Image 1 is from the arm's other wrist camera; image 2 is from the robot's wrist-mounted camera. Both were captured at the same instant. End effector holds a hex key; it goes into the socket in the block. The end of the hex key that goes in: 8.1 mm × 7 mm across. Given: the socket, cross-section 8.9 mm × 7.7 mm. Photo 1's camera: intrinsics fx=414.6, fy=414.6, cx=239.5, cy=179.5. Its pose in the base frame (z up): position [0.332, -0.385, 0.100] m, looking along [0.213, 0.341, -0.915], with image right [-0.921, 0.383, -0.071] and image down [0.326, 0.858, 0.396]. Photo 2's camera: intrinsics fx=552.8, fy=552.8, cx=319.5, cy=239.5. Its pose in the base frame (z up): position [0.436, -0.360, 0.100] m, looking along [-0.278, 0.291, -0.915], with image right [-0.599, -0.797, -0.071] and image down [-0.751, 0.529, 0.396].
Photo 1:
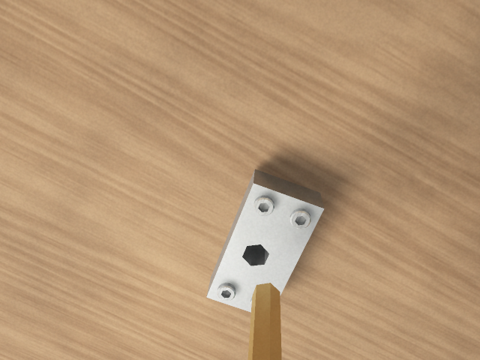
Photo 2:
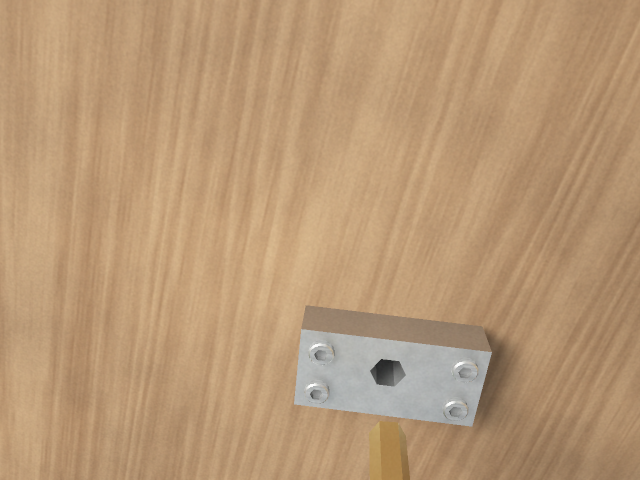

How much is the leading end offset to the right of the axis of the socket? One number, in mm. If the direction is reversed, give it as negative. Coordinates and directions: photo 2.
-1.0
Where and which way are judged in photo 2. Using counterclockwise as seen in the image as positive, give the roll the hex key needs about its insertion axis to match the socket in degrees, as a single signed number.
-3.6
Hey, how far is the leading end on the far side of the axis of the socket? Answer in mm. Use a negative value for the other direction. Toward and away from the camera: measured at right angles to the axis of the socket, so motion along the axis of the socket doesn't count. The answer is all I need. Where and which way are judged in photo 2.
3.8
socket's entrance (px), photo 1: (255, 255)
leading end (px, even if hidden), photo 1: (266, 292)
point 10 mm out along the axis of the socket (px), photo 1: (254, 274)
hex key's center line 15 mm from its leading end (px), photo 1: (265, 330)
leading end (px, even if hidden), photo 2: (387, 432)
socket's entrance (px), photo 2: (387, 373)
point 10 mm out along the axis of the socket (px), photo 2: (389, 399)
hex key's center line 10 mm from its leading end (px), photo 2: (389, 467)
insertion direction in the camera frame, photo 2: [0.07, -0.40, 0.92]
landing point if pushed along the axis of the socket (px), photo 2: (384, 385)
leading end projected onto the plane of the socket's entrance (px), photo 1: (266, 259)
